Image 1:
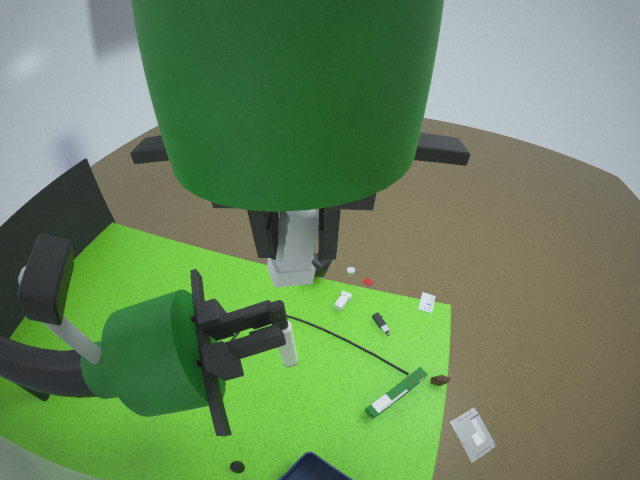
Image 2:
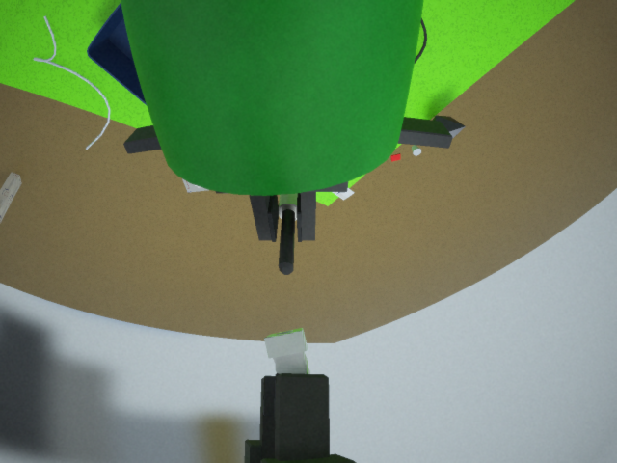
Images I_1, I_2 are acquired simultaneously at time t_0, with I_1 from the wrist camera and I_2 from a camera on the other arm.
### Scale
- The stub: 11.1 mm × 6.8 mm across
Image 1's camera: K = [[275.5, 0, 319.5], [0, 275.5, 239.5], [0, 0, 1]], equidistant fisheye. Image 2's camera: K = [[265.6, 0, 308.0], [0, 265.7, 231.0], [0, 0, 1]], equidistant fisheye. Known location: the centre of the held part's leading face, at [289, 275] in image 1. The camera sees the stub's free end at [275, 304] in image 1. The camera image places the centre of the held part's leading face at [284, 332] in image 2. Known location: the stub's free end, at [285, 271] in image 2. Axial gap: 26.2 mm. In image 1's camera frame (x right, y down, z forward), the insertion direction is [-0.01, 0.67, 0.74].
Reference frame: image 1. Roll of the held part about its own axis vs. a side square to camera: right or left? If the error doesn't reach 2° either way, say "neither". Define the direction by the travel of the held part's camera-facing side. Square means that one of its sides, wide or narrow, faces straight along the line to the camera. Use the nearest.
right
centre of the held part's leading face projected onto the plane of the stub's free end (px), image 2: [286, 280]
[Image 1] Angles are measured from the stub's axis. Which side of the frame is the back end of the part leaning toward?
Right
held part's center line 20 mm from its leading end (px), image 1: [295, 244]
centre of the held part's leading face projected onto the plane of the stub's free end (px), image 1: [292, 300]
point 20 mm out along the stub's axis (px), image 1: [270, 286]
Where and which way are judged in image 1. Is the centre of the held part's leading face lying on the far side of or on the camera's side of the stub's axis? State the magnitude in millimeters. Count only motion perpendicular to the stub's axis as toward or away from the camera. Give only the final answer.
1 mm to the far side
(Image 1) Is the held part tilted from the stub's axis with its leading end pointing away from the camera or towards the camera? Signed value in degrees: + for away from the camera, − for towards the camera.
-15.2
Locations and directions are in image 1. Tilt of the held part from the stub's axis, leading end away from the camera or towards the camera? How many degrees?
15.2° towards
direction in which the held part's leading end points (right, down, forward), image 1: [-0.21, 0.85, 0.48]
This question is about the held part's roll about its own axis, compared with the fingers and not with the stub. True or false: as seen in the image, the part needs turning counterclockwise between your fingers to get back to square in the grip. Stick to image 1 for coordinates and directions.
False
